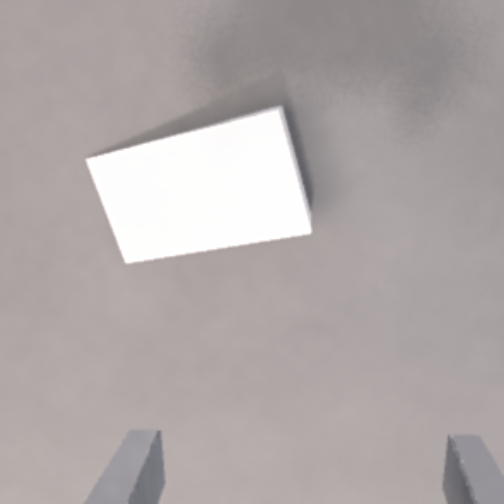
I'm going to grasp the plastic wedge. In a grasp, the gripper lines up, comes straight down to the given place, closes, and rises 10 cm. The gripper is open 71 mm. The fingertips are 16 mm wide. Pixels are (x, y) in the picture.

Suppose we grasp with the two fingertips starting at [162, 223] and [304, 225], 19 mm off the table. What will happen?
A finger hits the plastic wedge on the way in.
